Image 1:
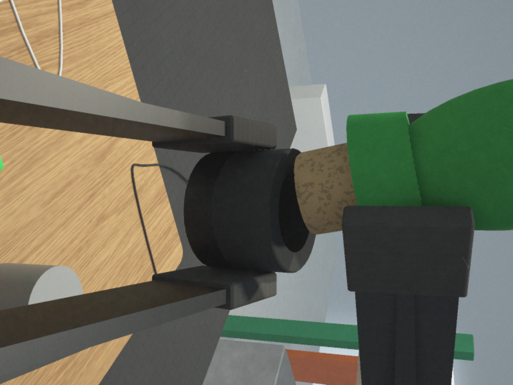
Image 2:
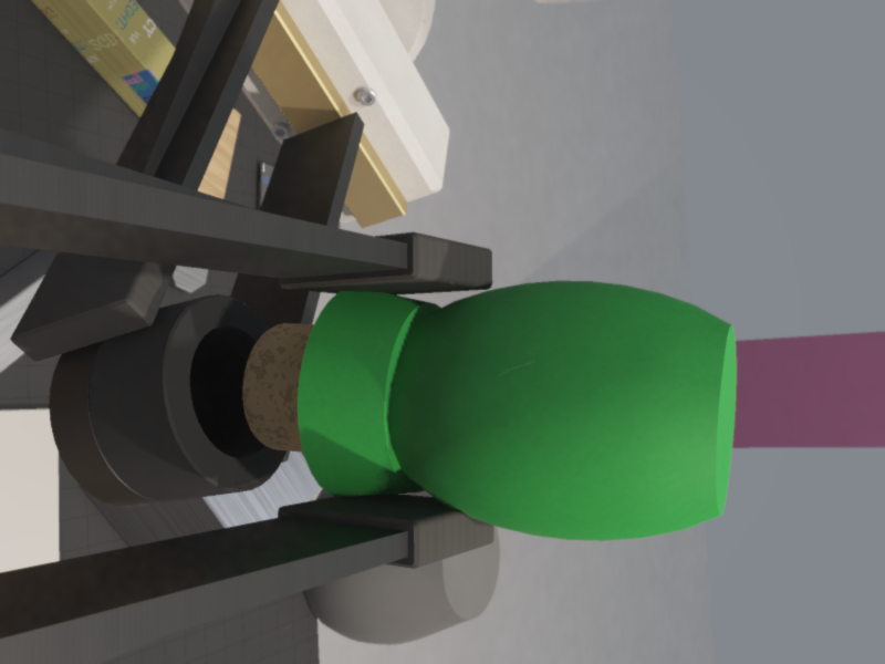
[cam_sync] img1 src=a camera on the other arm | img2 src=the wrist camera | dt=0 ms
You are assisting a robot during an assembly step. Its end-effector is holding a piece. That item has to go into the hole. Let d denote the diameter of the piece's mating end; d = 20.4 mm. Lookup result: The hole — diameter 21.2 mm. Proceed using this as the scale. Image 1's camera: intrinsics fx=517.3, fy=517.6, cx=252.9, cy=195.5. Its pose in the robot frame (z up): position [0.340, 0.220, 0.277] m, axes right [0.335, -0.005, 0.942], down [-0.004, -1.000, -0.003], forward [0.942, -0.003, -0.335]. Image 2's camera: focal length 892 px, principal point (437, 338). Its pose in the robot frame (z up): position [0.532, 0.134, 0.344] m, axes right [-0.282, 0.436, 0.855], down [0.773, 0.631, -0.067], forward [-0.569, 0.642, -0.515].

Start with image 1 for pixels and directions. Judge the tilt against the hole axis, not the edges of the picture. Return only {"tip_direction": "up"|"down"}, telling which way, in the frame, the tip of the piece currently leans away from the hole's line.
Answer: {"tip_direction": "down"}
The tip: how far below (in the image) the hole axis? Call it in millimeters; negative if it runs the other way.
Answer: -4
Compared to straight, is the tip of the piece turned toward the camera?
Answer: Yes
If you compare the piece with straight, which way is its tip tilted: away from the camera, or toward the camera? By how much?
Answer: Toward the camera, 8 degrees
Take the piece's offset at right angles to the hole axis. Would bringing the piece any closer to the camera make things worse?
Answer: Yes
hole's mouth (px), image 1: (296, 210)
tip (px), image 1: (306, 193)
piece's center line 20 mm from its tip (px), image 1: (389, 178)
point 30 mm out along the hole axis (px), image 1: (418, 211)
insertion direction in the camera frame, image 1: [-0.88, 0.00, 0.47]
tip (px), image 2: (278, 385)
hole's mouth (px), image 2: (236, 391)
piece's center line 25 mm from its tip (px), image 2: (418, 396)
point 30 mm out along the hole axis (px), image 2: (401, 359)
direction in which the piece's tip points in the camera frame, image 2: [-0.92, -0.04, 0.39]
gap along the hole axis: 4 mm
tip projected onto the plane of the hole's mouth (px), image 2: (257, 390)
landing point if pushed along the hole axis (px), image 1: (290, 194)
